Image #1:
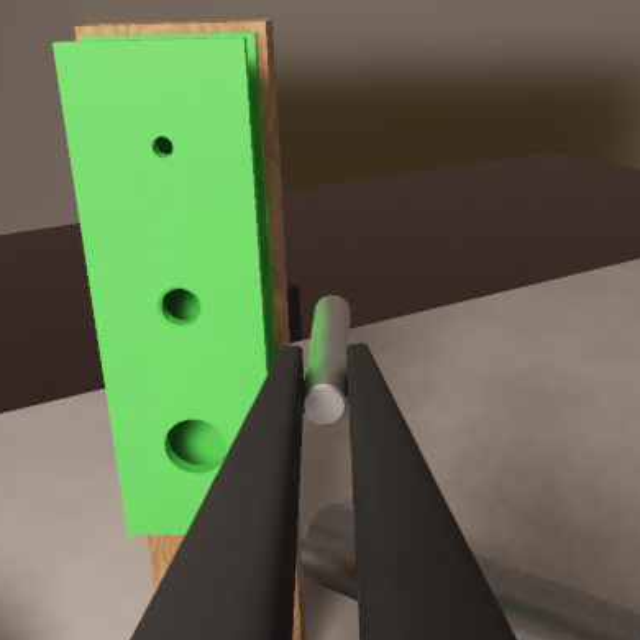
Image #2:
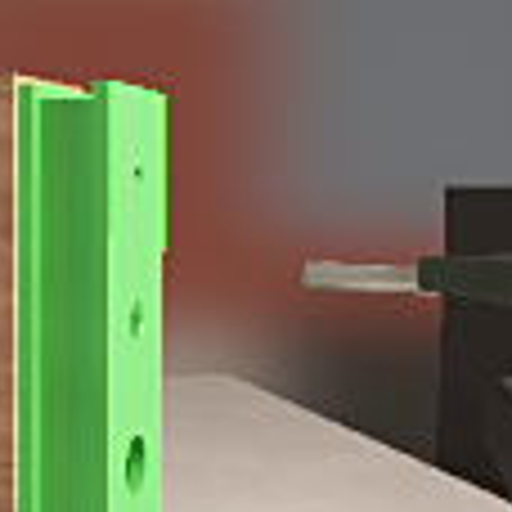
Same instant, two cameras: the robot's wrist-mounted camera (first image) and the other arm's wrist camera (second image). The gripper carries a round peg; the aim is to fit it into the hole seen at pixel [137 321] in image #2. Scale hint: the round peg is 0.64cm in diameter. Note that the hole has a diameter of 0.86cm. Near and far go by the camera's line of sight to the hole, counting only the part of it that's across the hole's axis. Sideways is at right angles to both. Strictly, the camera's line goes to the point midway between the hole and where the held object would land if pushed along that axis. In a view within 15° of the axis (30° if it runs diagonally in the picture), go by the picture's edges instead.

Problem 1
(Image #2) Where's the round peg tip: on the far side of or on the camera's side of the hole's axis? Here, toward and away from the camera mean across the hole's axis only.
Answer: far side
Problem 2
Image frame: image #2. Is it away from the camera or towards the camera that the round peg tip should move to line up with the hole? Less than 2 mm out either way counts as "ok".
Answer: towards
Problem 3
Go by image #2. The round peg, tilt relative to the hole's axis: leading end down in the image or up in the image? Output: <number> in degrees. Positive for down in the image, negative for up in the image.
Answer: 0
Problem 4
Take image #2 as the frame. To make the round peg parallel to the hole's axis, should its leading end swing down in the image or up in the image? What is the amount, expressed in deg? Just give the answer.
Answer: 0°
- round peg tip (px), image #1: (332, 311)
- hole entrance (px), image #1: (180, 308)
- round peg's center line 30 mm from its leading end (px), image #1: (326, 380)
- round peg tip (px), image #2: (305, 275)
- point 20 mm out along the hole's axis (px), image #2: (219, 324)
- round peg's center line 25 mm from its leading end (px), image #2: (403, 279)
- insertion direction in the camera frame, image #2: [-0.93, -0.08, 0.35]
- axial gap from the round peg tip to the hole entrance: 32.2 mm
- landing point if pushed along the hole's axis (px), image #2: (183, 270)
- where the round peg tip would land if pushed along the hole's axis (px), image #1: (337, 260)
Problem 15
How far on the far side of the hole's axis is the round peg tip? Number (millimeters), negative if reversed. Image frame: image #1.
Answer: -22.4
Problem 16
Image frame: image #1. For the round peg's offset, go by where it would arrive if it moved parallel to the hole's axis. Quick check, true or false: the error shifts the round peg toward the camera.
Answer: True
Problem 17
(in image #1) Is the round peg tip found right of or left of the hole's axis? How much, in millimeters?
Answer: right, 28.3 mm
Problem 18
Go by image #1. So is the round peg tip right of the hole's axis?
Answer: yes
